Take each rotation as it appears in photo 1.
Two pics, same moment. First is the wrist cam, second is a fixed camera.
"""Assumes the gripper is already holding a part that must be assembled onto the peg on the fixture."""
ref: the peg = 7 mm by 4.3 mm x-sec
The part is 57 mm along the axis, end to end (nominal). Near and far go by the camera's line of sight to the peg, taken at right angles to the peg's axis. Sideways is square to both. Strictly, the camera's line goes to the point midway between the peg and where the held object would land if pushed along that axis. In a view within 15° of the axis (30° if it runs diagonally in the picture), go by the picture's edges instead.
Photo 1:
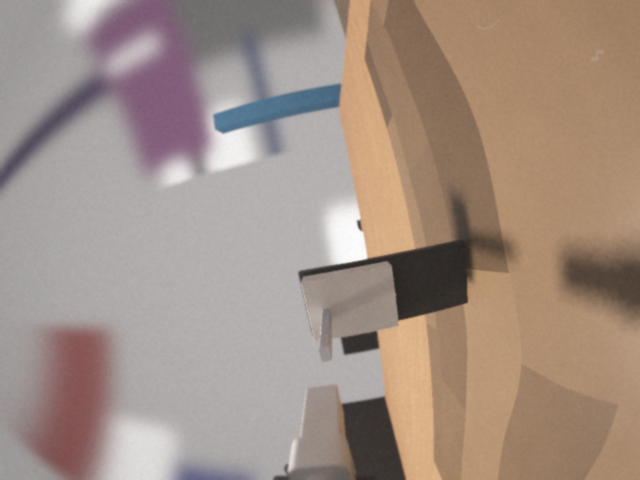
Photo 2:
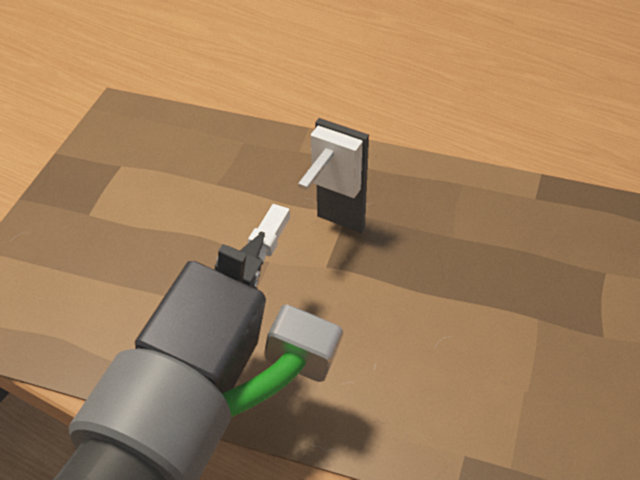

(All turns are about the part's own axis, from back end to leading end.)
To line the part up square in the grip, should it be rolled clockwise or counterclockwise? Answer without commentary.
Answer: clockwise
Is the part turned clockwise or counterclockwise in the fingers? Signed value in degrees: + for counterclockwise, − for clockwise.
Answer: 12
